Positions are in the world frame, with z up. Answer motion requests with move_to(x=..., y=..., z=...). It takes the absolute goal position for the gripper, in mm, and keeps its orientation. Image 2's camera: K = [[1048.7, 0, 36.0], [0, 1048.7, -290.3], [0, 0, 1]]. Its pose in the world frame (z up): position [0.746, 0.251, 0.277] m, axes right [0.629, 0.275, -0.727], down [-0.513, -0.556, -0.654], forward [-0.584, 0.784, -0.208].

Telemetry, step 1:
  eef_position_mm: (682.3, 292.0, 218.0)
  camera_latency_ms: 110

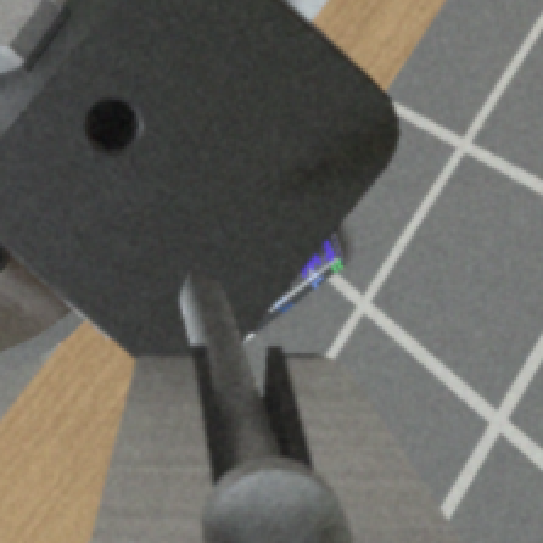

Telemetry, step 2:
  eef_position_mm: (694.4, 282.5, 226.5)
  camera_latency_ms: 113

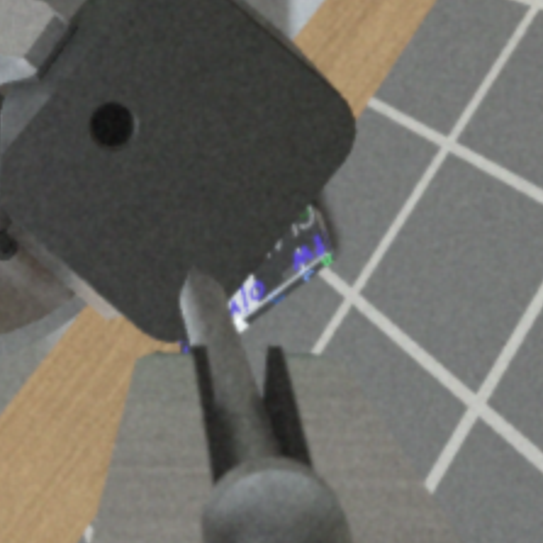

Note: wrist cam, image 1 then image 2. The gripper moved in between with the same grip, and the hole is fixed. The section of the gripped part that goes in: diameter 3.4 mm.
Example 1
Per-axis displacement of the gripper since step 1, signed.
(12.1, -9.5, 8.5)
